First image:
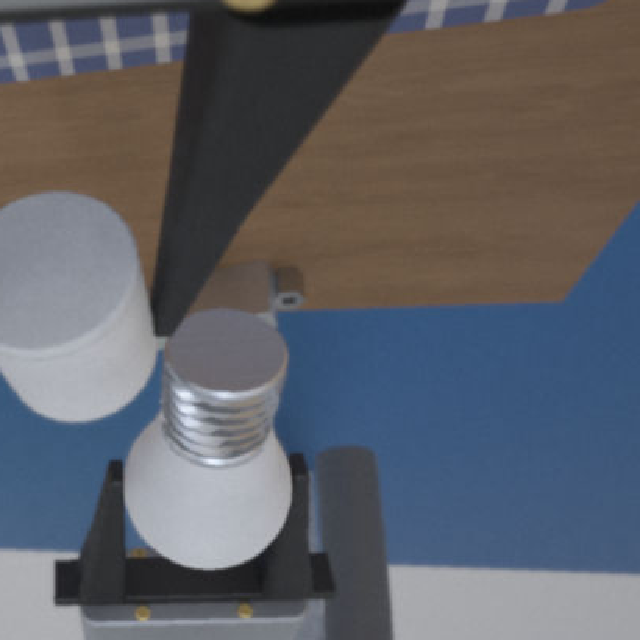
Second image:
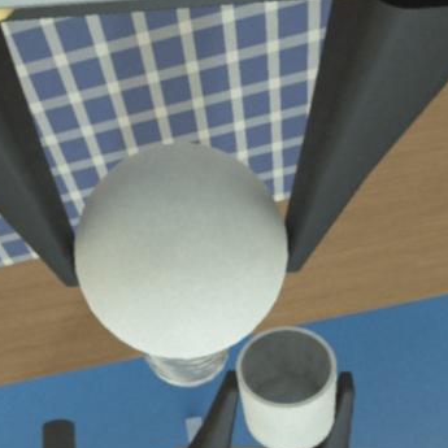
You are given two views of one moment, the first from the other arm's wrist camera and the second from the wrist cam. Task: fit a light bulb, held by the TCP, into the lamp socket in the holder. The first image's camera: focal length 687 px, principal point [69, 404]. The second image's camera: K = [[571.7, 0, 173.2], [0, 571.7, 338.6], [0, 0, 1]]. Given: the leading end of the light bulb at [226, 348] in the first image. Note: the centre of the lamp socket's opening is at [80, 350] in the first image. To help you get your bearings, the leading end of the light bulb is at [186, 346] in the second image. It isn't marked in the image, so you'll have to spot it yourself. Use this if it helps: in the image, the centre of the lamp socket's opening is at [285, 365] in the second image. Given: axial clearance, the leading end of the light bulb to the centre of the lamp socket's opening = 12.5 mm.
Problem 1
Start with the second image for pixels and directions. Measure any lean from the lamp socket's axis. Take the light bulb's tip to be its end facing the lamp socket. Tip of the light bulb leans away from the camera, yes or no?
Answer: Yes
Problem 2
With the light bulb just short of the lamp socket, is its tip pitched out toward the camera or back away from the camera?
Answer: Back away from the camera
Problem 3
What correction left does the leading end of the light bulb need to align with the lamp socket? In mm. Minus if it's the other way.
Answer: -28.1
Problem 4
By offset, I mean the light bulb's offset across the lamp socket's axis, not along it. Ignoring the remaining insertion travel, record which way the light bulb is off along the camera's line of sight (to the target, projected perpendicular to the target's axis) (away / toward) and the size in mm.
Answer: Away, 4.4 mm
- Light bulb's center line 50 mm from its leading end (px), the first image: [206, 476]
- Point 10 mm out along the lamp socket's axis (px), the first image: [89, 371]
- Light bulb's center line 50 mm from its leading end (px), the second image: [181, 263]
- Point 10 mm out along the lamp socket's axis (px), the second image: [284, 346]
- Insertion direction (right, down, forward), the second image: [0.19, 0.59, 0.78]
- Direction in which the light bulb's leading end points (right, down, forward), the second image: [0.04, 0.38, 0.93]
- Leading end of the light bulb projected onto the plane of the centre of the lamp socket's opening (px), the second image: [193, 370]
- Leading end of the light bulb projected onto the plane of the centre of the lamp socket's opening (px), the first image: [225, 319]
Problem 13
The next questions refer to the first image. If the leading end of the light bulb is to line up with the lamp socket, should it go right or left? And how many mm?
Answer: Left, 28.4 mm
